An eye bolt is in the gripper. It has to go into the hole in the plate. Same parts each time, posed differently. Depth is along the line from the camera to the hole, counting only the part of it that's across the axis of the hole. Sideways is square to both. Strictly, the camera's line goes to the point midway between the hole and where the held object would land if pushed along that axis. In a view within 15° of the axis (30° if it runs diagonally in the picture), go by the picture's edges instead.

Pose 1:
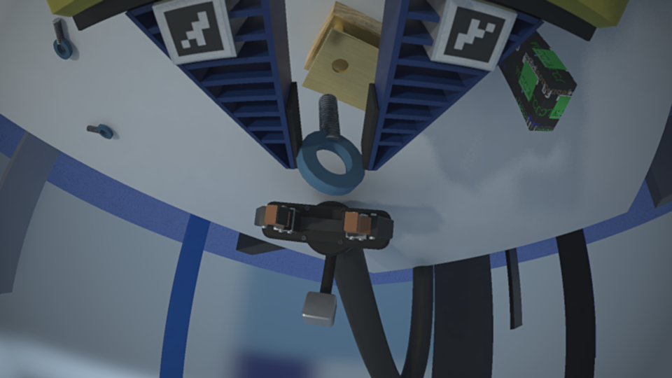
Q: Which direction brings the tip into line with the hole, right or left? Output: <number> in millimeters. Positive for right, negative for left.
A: 4.2
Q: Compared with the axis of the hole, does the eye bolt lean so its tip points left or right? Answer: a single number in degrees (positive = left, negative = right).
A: 6.5
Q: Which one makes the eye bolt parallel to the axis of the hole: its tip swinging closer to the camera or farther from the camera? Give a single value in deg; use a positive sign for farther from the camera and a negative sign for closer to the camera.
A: 0.2
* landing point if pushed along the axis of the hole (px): (331, 64)
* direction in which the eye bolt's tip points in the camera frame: [-0.06, -0.84, 0.53]

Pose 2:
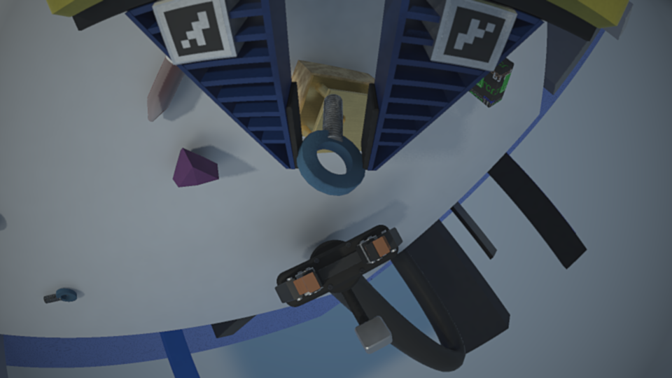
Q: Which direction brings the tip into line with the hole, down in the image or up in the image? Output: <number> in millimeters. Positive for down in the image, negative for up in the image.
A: 5.3
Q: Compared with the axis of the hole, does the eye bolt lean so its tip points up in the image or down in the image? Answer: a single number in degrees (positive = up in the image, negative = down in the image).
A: 28.9
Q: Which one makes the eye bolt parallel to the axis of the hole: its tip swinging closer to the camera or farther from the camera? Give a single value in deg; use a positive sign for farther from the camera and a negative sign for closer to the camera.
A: -14.4
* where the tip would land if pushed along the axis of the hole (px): (318, 88)
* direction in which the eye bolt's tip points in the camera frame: [0.01, -0.84, 0.55]

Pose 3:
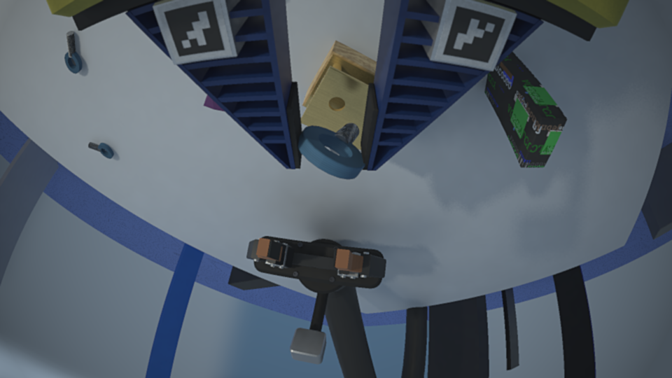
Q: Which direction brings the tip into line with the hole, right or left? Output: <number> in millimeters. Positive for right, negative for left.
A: -8.1
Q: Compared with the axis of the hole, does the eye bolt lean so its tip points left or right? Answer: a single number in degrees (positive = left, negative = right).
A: -12.1
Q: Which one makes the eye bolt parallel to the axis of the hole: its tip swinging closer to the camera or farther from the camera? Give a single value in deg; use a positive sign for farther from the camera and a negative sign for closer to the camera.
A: -23.5
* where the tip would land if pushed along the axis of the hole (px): (352, 106)
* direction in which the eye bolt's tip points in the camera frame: [0.26, -0.39, 0.89]

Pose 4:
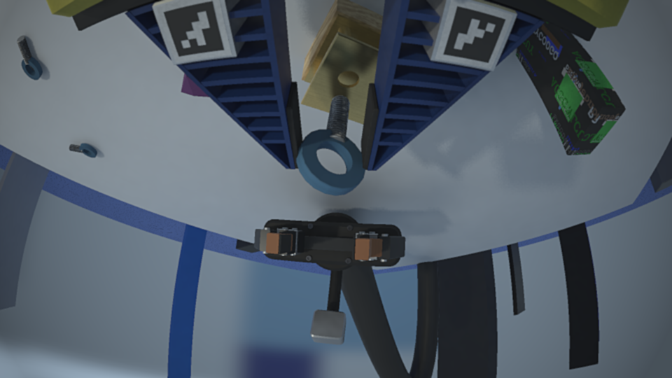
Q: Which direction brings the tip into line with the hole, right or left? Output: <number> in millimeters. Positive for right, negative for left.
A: 3.5
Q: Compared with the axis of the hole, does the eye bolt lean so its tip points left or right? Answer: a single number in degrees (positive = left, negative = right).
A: -5.4
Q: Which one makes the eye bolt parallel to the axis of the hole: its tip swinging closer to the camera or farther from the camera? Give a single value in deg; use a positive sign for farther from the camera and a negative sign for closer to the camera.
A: -3.9
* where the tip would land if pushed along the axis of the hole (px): (340, 99)
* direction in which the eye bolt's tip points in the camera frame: [0.11, -0.82, 0.56]

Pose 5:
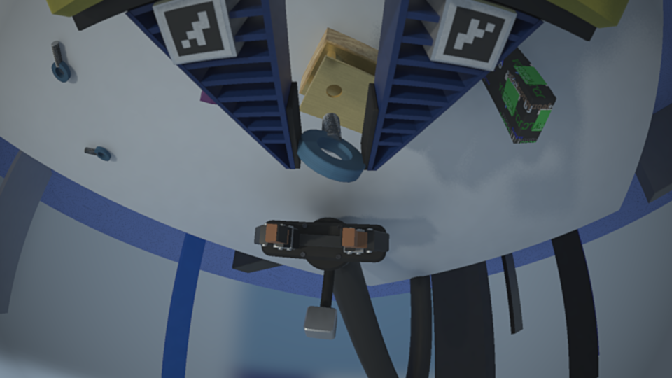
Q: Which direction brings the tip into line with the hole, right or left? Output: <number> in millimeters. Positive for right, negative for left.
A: 1.2
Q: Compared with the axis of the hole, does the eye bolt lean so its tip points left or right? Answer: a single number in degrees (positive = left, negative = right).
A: 1.1
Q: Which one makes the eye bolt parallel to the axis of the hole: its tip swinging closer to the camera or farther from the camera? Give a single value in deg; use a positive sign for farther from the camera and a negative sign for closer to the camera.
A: -19.8
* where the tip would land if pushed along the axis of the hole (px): (331, 86)
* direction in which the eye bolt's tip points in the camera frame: [-0.02, -0.56, 0.83]

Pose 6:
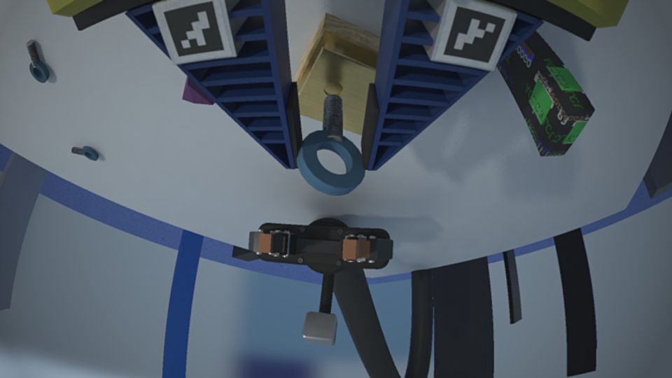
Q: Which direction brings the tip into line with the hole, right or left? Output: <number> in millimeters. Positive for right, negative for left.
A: 0.0
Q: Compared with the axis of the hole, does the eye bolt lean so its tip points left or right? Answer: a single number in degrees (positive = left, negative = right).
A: 0.0
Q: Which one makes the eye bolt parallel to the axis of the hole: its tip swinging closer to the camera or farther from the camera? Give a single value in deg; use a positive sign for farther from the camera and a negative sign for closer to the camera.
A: 0.0
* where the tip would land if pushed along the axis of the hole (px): (333, 89)
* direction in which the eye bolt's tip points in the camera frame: [0.01, -0.84, 0.55]

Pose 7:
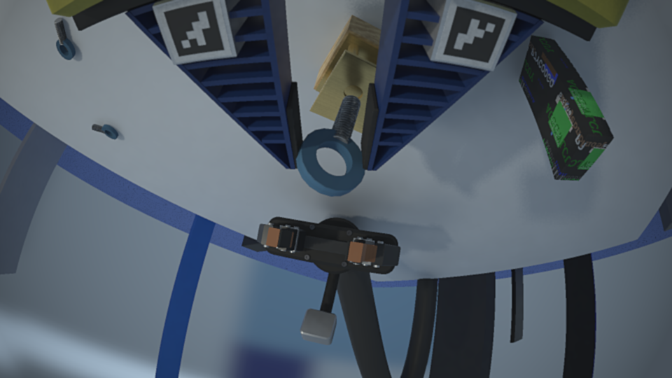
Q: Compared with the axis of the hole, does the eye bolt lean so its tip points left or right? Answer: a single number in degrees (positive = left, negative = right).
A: -7.3
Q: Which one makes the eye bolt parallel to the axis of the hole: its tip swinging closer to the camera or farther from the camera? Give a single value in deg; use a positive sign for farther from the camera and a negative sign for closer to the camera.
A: 0.7
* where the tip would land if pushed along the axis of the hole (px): (353, 90)
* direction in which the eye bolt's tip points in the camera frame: [0.25, -0.82, 0.52]
